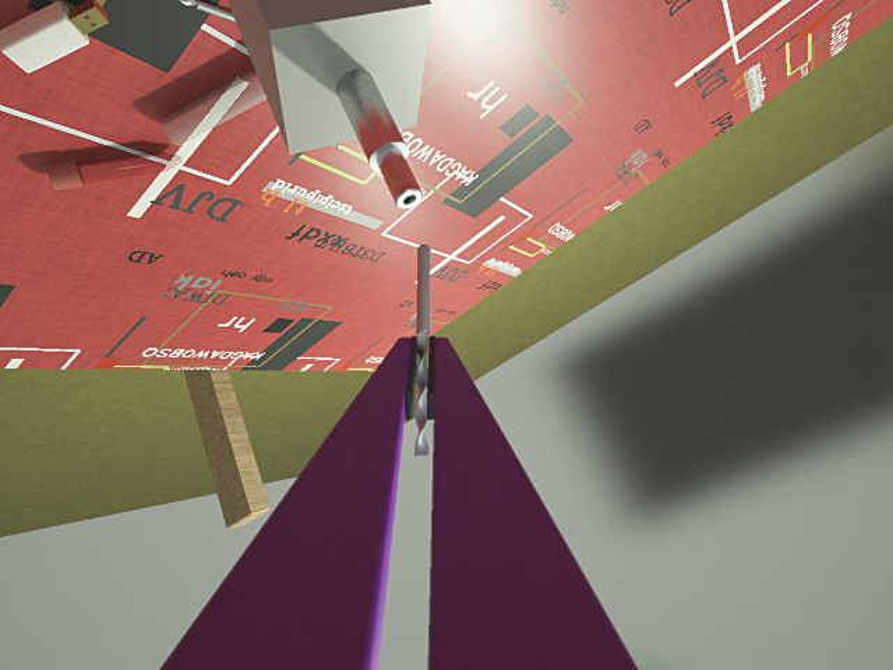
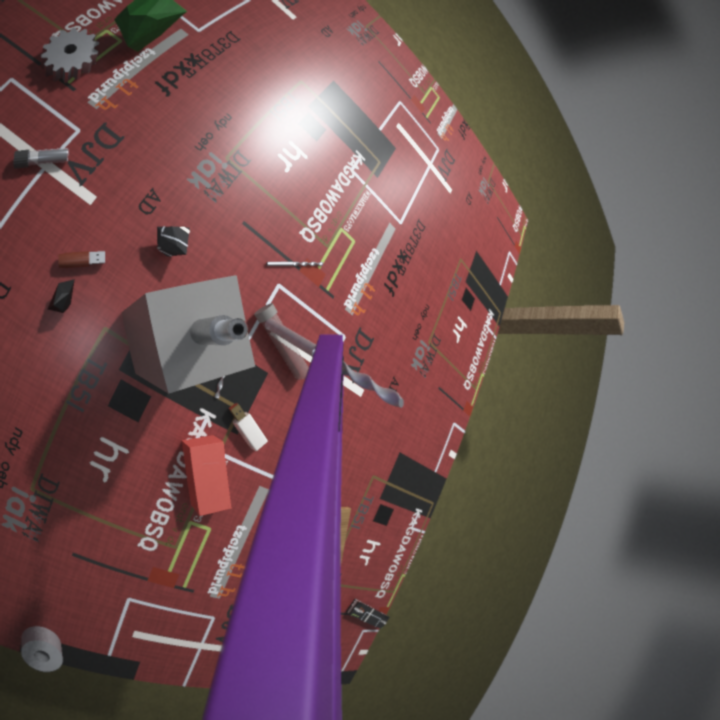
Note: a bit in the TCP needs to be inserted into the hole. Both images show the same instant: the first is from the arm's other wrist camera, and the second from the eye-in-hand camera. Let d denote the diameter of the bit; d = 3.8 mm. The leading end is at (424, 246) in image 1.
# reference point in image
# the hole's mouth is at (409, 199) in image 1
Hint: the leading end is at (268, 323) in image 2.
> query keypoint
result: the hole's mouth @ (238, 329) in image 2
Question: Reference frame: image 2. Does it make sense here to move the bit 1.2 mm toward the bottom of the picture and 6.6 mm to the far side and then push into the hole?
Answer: No. That move goes the wrong way. Tilt the bit's back end 22° toward the top of the picture and 8° to the near side, pivoting on its leading end. Shift the bit 1.2 mm toward the bottom of the picture and 6.6 mm to the near side. Then push it straight in.
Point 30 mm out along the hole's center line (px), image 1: (452, 288)
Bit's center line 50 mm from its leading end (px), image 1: (422, 421)
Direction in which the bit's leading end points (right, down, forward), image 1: [0.00, -0.94, 0.35]
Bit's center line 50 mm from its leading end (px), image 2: (375, 387)
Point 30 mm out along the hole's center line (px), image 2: (276, 326)
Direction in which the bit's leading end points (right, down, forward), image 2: [-0.71, -0.40, 0.58]
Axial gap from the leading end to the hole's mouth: 11.9 mm
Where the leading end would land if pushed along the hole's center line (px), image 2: (254, 324)
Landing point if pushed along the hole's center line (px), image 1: (408, 213)
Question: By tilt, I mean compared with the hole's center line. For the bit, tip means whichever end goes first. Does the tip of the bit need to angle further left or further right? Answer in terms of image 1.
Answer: Further left
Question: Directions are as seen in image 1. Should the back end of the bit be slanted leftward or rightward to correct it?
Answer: It should be slanted rightward.
